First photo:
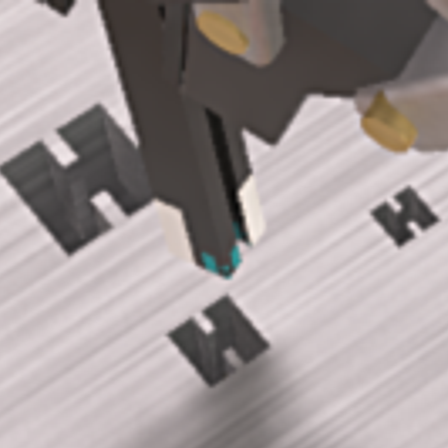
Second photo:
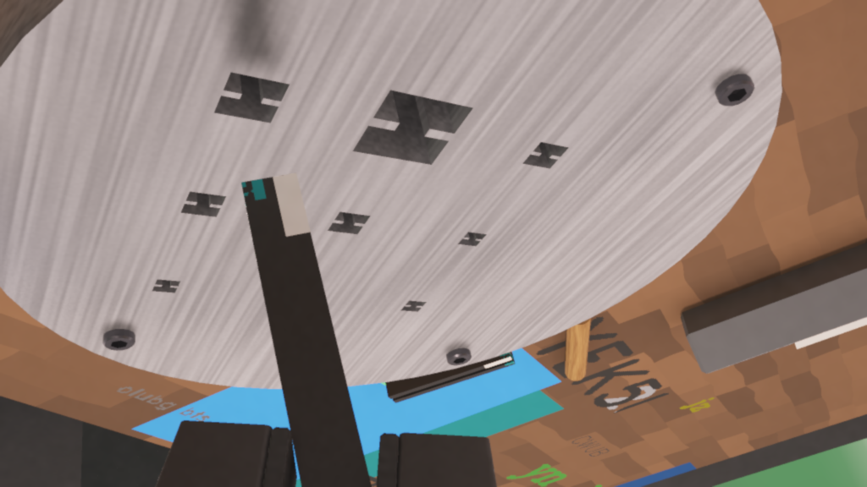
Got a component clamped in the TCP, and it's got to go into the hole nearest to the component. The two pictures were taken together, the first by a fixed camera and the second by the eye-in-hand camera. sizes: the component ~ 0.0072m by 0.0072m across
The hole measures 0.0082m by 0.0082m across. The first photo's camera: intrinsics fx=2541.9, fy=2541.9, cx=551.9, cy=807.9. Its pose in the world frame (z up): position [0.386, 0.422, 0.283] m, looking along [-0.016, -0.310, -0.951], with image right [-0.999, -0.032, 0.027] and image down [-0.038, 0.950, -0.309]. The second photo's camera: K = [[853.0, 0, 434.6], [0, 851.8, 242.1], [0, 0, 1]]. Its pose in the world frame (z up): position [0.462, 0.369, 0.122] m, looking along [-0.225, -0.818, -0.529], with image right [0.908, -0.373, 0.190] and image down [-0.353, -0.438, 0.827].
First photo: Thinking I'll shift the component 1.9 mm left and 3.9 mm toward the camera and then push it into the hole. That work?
Not yet. Swing the component's back end 2° right and 5° toward the camera, pivoting on its tip. Twist it 23° clockwise, as seen from its back end. Then make that move, and guide it straight in.
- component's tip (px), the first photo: (217, 242)
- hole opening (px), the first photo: (218, 340)
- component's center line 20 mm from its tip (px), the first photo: (186, 119)
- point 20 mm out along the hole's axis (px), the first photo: (199, 243)
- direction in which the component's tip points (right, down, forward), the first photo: [0.03, 0.38, 0.93]
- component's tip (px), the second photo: (270, 192)
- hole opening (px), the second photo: (251, 98)
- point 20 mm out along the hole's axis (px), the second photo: (263, 216)
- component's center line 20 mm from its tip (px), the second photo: (299, 323)
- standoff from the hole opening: 13.2 mm
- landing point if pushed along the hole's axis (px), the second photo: (262, 118)
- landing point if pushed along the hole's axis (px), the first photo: (229, 305)

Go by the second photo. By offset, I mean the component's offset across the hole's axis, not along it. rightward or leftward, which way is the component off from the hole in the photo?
rightward

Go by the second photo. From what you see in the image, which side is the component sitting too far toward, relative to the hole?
The right
